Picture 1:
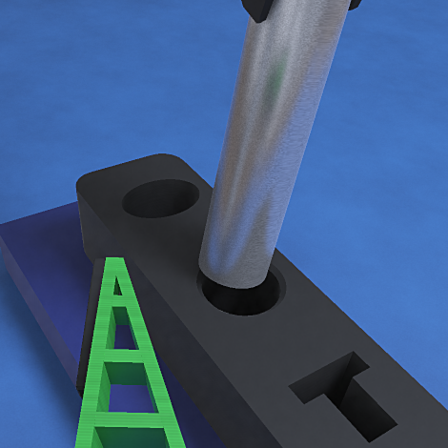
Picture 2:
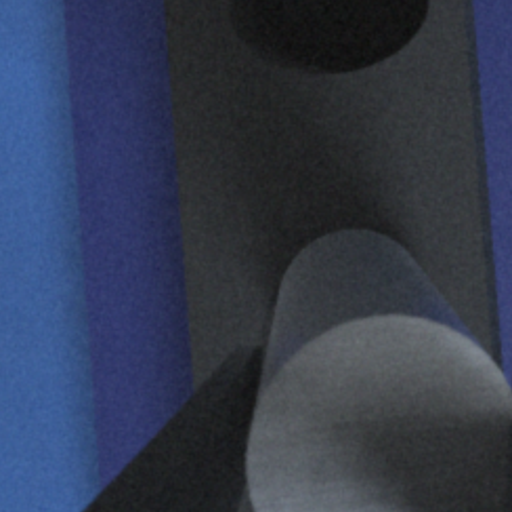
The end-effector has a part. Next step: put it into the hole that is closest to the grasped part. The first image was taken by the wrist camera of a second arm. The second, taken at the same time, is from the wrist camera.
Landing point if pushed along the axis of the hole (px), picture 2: (355, 301)
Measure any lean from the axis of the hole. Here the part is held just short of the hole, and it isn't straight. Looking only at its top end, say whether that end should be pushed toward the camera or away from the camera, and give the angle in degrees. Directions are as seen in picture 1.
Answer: Toward the camera, 8°
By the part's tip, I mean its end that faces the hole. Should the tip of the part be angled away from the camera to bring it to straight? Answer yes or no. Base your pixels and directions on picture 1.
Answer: yes
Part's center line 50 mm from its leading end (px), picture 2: (362, 344)
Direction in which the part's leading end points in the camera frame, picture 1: [-0.18, 0.75, 0.63]
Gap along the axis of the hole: 2.5 mm
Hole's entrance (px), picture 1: (241, 282)
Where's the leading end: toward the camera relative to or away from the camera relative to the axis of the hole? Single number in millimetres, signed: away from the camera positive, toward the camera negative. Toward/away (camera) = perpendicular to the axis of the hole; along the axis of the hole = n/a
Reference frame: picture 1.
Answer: 5.8
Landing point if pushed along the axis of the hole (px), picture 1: (232, 271)
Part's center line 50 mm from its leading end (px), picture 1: (262, 149)
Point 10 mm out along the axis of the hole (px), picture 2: (348, 352)
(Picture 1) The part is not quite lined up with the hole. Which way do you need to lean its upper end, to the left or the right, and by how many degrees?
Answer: To the left, 6°
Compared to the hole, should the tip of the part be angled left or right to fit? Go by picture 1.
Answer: Right.
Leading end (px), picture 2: (353, 304)
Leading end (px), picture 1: (232, 266)
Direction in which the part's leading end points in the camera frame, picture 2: [-0.16, 0.08, 0.98]
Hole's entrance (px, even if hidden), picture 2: (355, 340)
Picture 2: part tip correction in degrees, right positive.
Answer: 9
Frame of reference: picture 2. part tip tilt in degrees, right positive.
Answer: -9
